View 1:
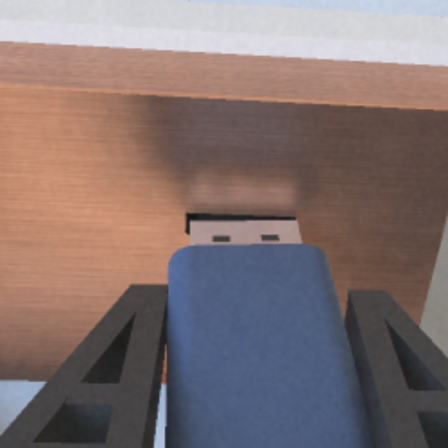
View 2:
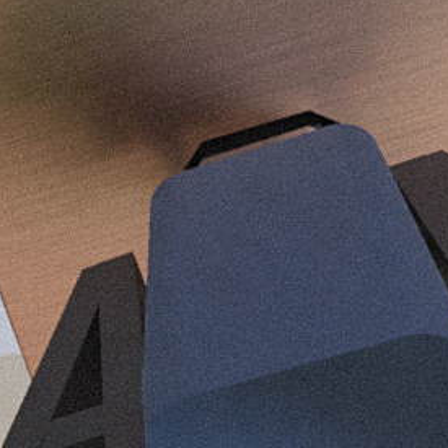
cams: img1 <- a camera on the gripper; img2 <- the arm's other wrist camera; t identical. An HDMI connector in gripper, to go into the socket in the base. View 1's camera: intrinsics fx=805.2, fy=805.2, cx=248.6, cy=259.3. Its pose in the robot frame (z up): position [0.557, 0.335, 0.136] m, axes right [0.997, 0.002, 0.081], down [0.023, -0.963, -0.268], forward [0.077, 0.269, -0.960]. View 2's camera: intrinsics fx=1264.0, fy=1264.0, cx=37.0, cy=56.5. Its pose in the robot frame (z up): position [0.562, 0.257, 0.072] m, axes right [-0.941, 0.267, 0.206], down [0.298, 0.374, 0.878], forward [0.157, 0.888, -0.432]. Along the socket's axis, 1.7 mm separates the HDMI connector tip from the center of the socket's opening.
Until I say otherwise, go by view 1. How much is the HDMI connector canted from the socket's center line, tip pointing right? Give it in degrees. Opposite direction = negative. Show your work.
Tip at [243, 234]
30 mm back along its center line: [262, 399]
If it were straight, that would be at [252, 398]
The difference has a component of 9.8 px right
At about 9.85 px/mm, that's 9.8 / 9.85 = 1.0 mm
Its back end leans asin(1.0 / 30) = 2° that way, so its tip points left
Final answer: -2

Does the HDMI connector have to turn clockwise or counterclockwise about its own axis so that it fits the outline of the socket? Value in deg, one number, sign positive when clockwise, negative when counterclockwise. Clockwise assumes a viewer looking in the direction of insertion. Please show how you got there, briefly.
Across its tip, its midline runs from [189, 234] to [295, 233]
Matched to the socket, that would run from [189, 233] to [295, 235]
So it's rolled about 2° counterclockwise
Final answer: 2

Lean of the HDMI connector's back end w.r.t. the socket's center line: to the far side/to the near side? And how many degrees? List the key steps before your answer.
Tip at [243, 234]
30 mm back along its center line: [262, 399]
If it were straight, that would be at [252, 398]
The difference has a component of 1.6 px to the far side
At about 6.99 px/mm, that's 1.6 / 6.99 = 0.2 mm
Its back end leans asin(0.2 / 30) = 0° that way
Final answer: 0 degrees

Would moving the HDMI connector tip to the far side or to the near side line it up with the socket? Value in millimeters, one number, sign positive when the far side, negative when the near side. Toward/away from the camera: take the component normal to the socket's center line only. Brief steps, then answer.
View 1: tip at [243, 234], socket at [239, 230]
View 2: tip at [263, 164], socket at [263, 151]
Let g be the gap along the axis, d the offset away from view 1's camera, and s the offset to the right in view 1
s ≈ 0.4 mm
In view 1 it looks 0.5 mm out along the axis: 0.55 g + 0.83 d = 0.5
In view 2 it looks 1.2 mm out along the axis: 0.34 g - 0.94 d + 0.1 s = 1.2
Solving: g = 1.8 mm, d = -0.6 mm
Final answer: 0.6
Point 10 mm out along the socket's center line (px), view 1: [241, 275]
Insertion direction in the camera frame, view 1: [-0.04, -0.58, 0.81]
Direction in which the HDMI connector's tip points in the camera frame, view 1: [-0.07, -0.59, 0.81]
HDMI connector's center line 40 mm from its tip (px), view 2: [310, 395]
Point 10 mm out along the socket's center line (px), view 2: [275, 190]
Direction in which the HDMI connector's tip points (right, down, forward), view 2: [0.10, -0.26, 0.96]
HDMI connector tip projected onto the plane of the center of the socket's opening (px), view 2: [261, 158]
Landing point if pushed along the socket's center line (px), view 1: [242, 227]
